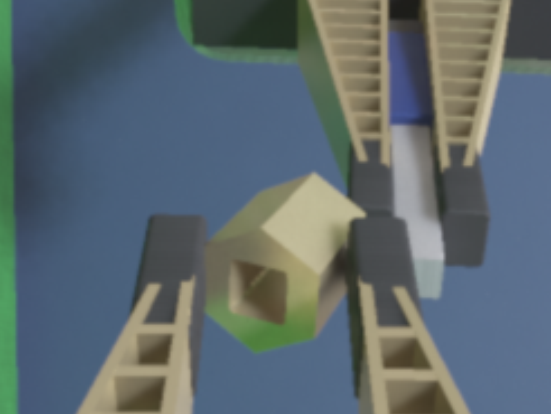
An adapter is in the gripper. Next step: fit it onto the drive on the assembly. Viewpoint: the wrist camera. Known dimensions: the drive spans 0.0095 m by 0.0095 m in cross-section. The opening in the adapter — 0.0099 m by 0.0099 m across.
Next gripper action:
Swing the adapter's rear end 17° right and 10° farther from the camera, pivoting on its leading end. Shift the adapter 20.0 mm right and 15.5 mm farther from the camera. Then guide it straight on.

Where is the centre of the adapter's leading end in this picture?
(310,230)

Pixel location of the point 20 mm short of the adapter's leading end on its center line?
(268,279)

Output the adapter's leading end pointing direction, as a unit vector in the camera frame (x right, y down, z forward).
[0.38, -0.33, 0.86]

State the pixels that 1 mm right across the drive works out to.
5.2

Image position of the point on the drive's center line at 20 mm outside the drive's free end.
(421,349)

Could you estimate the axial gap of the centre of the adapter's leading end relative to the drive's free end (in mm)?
6.5 mm

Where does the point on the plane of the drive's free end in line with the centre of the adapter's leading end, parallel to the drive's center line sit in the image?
(312,210)
